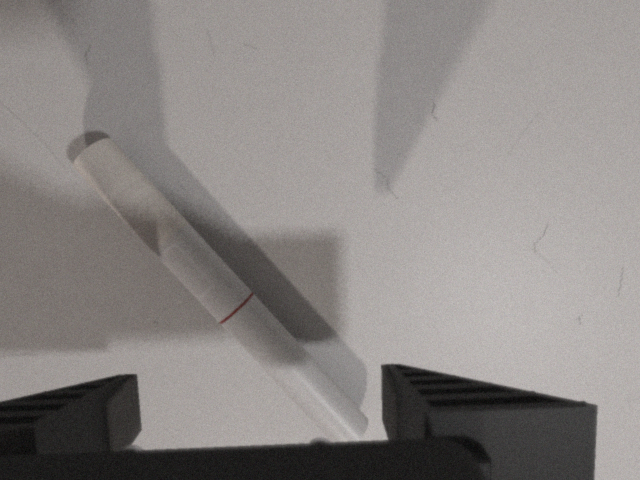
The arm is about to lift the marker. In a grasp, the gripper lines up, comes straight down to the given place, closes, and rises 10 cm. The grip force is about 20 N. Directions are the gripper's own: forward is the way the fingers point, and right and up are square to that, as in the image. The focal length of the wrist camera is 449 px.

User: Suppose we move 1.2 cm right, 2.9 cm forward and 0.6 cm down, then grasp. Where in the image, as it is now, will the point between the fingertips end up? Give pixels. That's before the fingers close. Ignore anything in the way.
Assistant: (303, 374)

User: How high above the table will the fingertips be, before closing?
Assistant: 1.3 cm

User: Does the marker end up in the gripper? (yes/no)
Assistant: no

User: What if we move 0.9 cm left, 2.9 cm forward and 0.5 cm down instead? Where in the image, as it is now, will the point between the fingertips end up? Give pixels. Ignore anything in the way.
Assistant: (245, 373)

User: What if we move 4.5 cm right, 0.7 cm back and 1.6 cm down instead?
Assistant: (416, 455)
